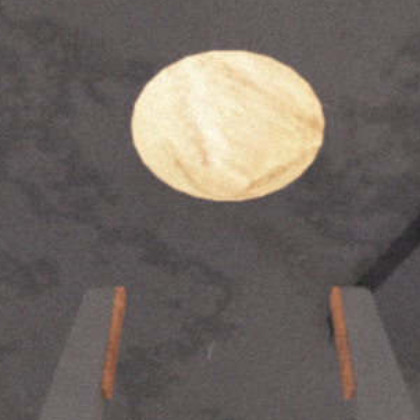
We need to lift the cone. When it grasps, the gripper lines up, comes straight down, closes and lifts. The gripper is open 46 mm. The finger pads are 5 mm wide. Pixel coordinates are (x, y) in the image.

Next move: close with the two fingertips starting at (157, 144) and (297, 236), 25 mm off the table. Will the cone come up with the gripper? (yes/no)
no
